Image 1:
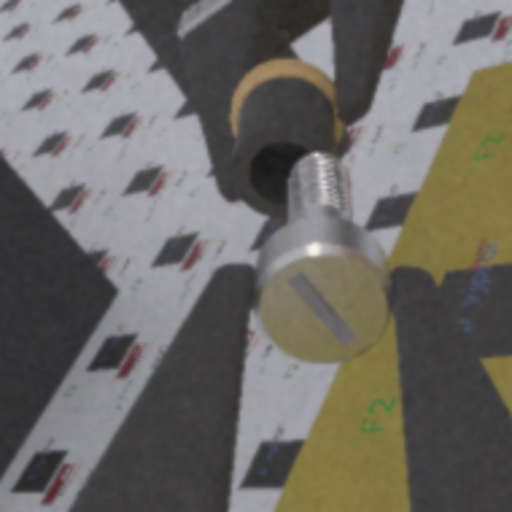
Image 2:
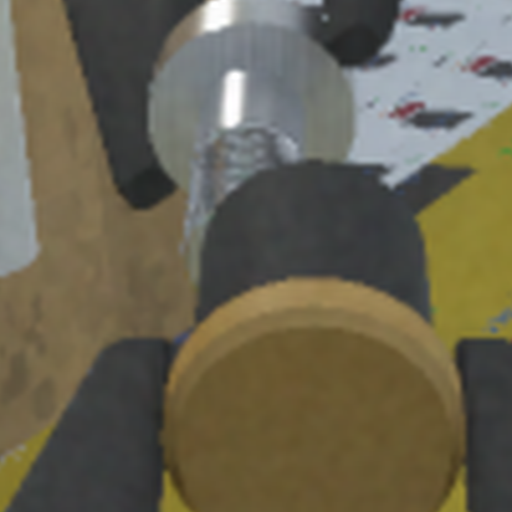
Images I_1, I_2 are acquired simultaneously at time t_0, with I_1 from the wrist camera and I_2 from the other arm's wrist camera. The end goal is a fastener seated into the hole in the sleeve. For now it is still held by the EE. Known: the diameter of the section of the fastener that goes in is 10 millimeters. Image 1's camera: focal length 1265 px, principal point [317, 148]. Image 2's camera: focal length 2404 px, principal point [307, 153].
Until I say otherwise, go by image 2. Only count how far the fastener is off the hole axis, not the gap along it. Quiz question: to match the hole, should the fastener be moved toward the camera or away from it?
Toward it

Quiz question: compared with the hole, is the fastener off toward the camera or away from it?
Away from it

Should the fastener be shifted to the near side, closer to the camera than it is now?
Yes

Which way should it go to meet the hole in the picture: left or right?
Right

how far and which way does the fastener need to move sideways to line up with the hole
5.5 mm right

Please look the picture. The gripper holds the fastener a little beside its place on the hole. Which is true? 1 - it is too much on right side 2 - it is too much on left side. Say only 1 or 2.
2
